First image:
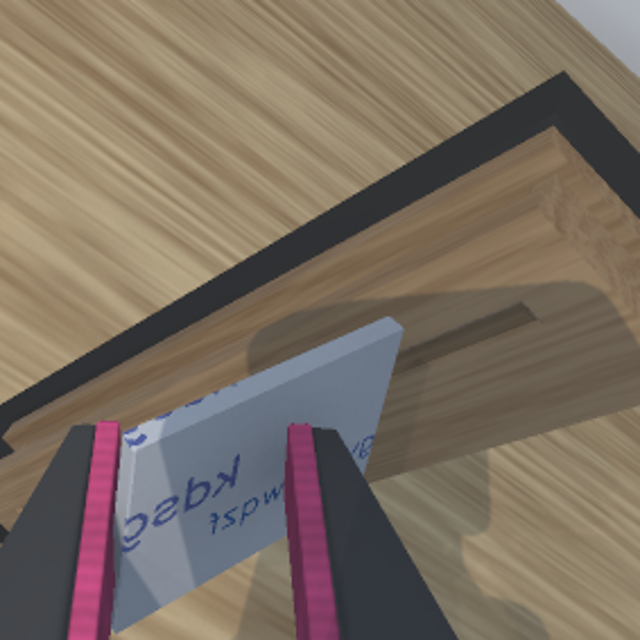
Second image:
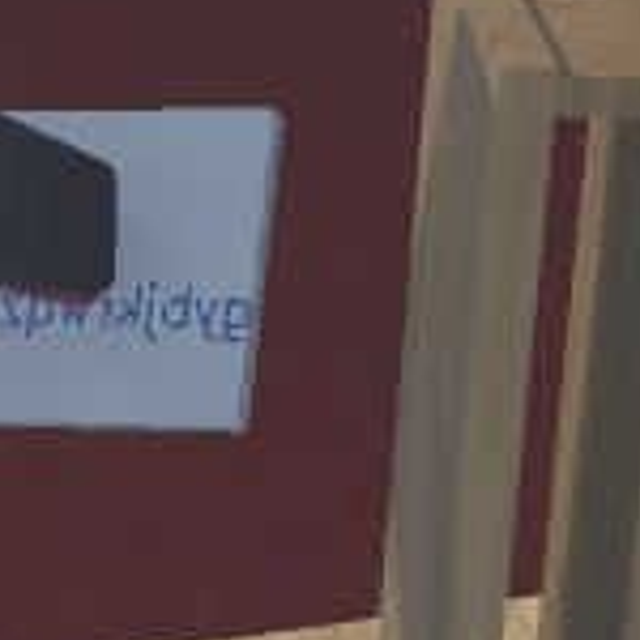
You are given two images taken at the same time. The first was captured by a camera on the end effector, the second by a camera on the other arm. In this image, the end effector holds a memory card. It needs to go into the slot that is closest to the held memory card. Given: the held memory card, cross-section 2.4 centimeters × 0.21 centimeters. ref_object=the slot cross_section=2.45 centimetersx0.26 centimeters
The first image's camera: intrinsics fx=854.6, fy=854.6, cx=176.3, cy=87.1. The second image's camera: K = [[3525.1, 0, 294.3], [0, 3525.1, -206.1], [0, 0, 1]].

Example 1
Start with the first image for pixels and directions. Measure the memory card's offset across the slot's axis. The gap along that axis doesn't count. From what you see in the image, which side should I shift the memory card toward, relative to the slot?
The right
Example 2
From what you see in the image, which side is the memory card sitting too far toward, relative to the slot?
The left
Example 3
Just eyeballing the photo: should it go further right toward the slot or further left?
It should go further right.
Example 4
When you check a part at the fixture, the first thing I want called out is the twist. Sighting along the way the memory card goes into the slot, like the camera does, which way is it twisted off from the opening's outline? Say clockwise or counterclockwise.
counterclockwise
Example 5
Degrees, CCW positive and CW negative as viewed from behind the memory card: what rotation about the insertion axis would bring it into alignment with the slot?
-40°
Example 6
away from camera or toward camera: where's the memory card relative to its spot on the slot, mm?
toward camera, 0.9 mm
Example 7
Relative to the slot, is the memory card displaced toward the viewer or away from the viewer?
Toward the viewer
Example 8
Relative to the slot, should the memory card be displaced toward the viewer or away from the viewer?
Away from the viewer
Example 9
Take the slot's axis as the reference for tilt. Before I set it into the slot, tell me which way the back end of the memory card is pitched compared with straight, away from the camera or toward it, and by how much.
Toward the camera by 7°
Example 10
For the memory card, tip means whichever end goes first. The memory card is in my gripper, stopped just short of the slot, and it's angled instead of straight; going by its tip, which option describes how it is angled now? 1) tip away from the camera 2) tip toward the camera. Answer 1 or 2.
1
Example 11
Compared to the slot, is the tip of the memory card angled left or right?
Right.
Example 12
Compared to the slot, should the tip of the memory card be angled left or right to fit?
Left.
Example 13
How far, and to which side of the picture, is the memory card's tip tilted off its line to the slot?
31° to the right
